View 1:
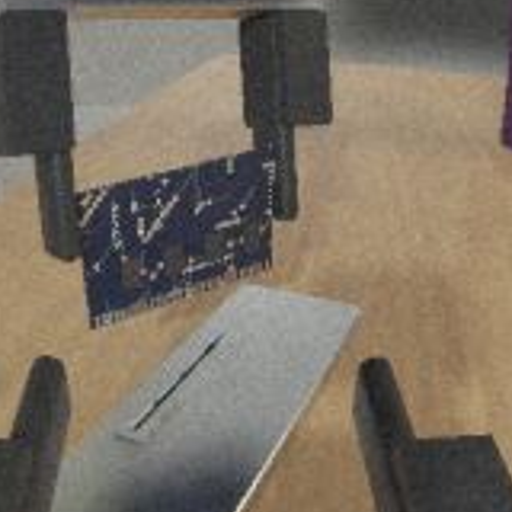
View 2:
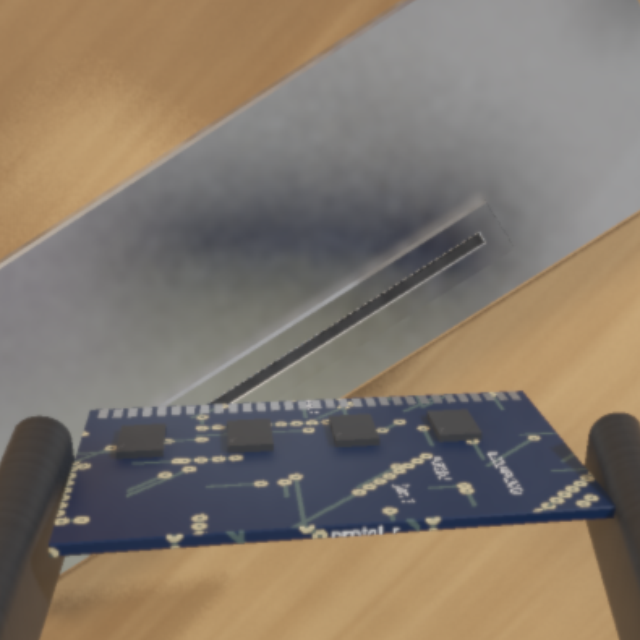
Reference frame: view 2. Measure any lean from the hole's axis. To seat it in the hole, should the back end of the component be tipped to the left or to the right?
left
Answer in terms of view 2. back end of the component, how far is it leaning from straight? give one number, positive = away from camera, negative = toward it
-4°
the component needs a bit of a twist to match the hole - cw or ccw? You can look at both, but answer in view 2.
ccw
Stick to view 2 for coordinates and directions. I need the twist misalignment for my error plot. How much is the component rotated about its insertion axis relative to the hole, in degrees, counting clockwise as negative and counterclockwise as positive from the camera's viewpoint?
-34°
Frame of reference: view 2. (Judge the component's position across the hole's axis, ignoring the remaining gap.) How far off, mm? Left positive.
2 mm
